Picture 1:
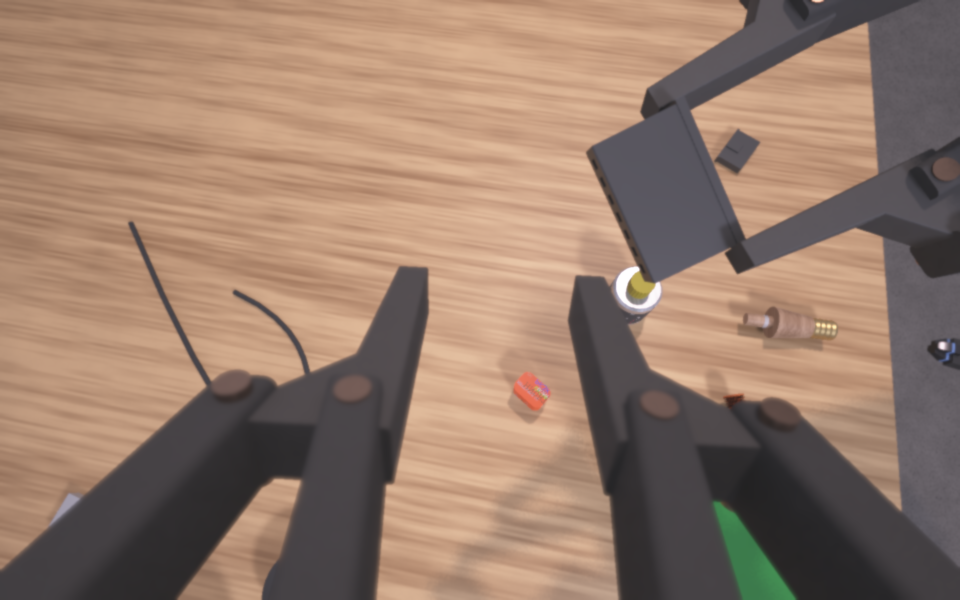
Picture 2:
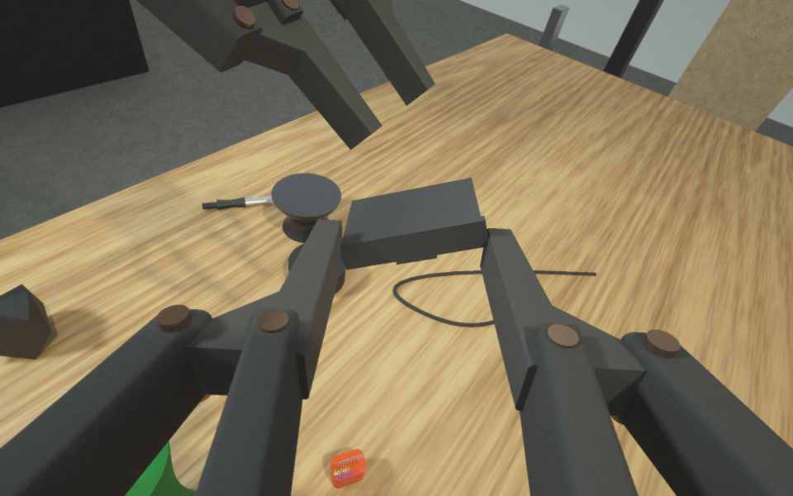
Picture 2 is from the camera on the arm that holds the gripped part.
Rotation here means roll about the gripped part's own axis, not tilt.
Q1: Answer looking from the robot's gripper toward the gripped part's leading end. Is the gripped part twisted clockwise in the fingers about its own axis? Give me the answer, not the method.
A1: no

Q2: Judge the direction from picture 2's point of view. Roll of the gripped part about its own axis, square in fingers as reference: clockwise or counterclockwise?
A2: counterclockwise

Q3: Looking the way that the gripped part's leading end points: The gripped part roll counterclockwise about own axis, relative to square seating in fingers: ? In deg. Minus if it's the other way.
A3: 16
